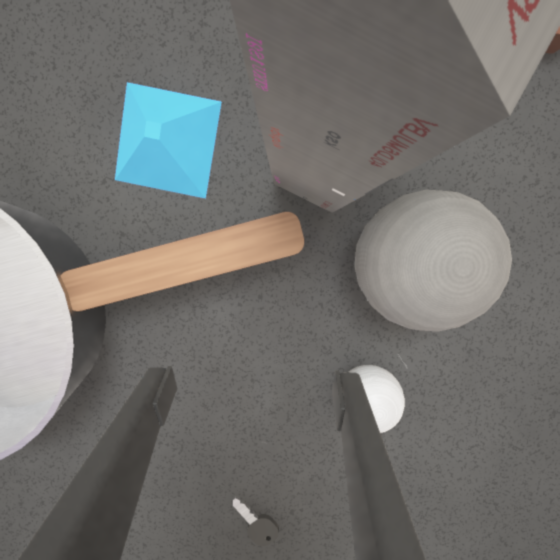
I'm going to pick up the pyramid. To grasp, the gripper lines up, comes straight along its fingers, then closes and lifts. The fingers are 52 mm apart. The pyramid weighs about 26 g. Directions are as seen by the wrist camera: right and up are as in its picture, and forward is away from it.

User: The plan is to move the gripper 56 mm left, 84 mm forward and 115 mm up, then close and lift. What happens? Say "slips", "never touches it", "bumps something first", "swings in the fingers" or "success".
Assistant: bumps something first
